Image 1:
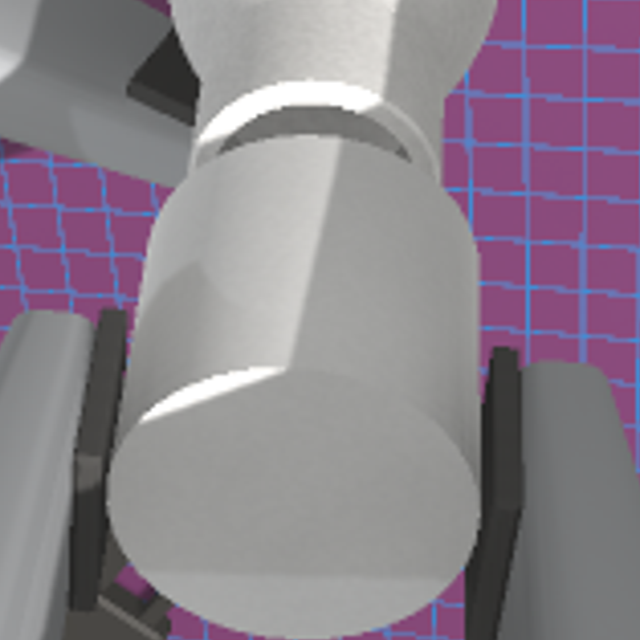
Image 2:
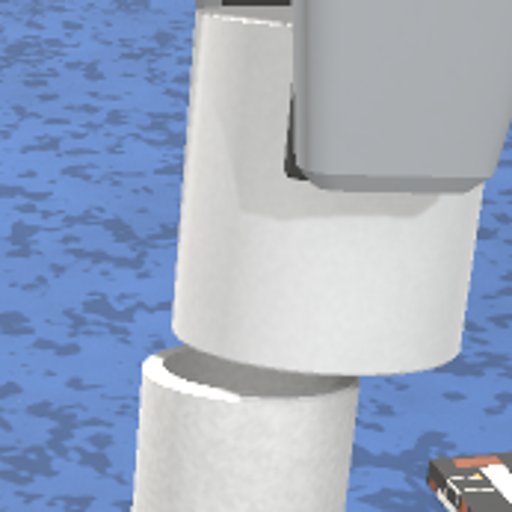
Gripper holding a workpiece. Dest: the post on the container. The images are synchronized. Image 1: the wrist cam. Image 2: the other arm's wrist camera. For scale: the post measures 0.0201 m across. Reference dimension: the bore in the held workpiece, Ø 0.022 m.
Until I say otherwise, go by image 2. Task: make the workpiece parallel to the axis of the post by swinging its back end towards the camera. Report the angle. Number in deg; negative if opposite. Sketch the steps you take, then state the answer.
Leading end at (313,338)
10 mm back along its center line: (325,230)
If it were straight, that would be at (325,230)
The difference has a component of 0.0 px towards the camera
At about 2.01 px/mm, that's 0.0 / 2.01 = 0.0 mm
Its back end leans asin(0.0 / 10) = 0° that way
Answer: 0

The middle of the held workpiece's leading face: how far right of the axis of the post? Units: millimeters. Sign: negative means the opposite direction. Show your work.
Leading end at (313,338), post at (251,368)
Gap along the axis ≈ 2.7 mm
Pushed straight on, it lands at (310,367)
Its miss has a component of 59.1 px right
Scale that way ≈ 10.85 px/mm
Offset = 59.1 / 10.85 = 5.4 mm
Answer: 5.4

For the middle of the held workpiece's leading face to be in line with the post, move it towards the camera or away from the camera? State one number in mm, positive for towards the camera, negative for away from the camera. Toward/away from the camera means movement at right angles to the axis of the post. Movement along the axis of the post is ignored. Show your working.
Image 2: leading end at (313,338), post at (251,368)
Image 1: leading end at (311,269), post at (313,190)
Let g be the gap along the axis, d the offset away from image 2's camera, and s the offset to the right in image 2
s ≈ 5.4 mm
In image 2 it looks 3.1 mm out along the axis: 0.97 g + 0.25 d = 3.1
In image 1 it looks 0.4 mm across the axis (right is positive): 0.96 d - 0.28 s = 0.4
Solving: g = 2.7 mm, d = 2.0 mm
Answer: 2.0

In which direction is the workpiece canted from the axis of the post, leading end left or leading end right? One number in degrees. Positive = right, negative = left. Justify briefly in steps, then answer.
Leading end at (313,338)
10 mm back along its center line: (325,230)
If it were straight, that would be at (325,230)
The difference has a component of 0.0 px left
At about 11.2 px/mm, that's 0.0 / 11.2 = 0.0 mm
Its back end leans asin(0.0 / 10) = 0° that way
Answer: 0

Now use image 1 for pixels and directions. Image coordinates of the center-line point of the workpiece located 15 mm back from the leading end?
(301,391)

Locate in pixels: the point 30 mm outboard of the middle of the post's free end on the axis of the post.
(291,441)

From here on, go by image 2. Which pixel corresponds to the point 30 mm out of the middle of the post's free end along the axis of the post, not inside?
(284,26)

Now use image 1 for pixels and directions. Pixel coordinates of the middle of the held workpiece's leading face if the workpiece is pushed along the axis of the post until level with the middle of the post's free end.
(313,248)
